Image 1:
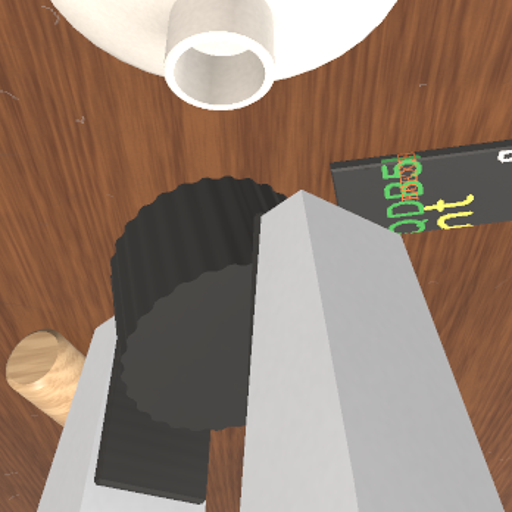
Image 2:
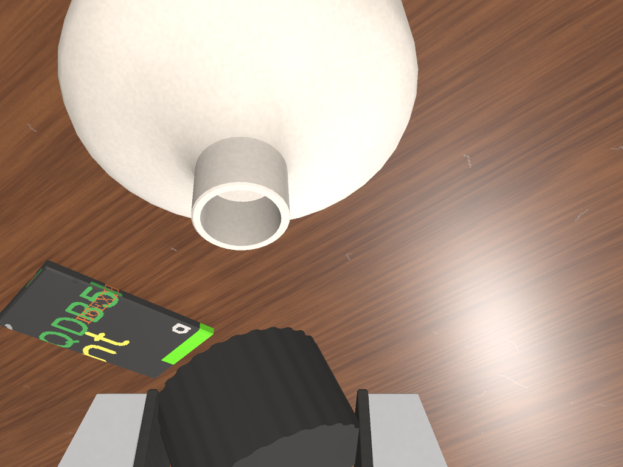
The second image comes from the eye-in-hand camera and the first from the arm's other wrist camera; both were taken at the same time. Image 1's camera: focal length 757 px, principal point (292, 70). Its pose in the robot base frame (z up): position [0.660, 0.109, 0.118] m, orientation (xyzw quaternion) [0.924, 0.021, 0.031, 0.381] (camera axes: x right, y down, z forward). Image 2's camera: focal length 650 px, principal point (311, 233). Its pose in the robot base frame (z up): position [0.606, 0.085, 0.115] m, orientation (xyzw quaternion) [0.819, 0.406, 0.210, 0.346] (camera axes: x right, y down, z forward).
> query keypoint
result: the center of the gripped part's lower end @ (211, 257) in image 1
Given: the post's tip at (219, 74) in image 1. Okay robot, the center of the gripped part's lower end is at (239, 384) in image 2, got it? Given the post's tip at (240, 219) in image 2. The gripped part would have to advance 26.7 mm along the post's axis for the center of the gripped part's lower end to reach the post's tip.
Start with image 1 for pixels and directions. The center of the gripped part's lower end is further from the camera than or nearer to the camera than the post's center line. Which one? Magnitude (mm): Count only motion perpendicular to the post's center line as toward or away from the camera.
nearer, 0.3 mm
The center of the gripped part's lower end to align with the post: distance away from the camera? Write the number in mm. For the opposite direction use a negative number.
+0.3
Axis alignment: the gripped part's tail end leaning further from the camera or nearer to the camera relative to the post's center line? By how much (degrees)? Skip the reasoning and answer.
nearer, 18°
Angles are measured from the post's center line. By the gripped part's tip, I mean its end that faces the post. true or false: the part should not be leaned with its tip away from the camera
true
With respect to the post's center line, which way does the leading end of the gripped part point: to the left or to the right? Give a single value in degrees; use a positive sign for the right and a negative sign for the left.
-12
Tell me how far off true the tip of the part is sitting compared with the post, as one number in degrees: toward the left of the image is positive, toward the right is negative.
12°
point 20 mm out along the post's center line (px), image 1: (214, 204)
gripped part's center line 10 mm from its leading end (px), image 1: (231, 331)
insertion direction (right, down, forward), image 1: [-0.04, -0.70, 0.71]
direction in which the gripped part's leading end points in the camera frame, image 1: [-0.27, -0.45, 0.85]
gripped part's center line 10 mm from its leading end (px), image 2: (272, 460)
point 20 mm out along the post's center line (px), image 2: (239, 336)
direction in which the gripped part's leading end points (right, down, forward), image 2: [-0.42, -0.68, 0.60]
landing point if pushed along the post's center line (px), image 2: (241, 217)
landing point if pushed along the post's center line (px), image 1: (218, 72)
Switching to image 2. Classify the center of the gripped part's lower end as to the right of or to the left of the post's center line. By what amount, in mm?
right, 0.1 mm
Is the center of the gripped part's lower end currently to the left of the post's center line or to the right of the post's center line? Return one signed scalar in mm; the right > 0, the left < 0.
+0.1
